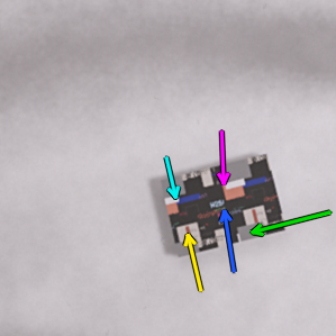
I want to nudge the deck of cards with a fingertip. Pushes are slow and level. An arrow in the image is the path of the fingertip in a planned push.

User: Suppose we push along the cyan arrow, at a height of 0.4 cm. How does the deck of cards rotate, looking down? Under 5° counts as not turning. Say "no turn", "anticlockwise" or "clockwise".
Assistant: anticlockwise
